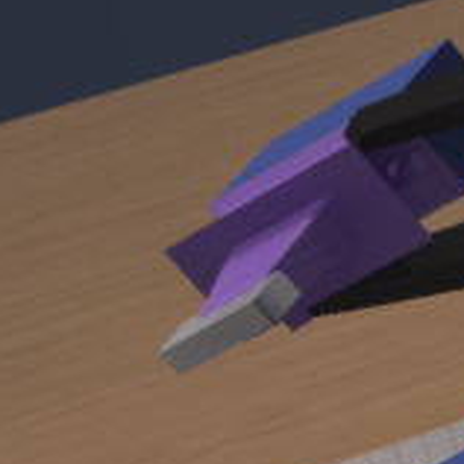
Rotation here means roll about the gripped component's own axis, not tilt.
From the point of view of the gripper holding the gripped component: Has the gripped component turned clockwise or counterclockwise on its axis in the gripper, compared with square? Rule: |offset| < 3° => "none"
Counterclockwise
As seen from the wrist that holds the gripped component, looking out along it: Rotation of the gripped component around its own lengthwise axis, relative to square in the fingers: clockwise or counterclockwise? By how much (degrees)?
Counterclockwise, 26.2°
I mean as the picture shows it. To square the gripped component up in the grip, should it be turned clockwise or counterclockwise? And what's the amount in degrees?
Counterclockwise, 26.2°
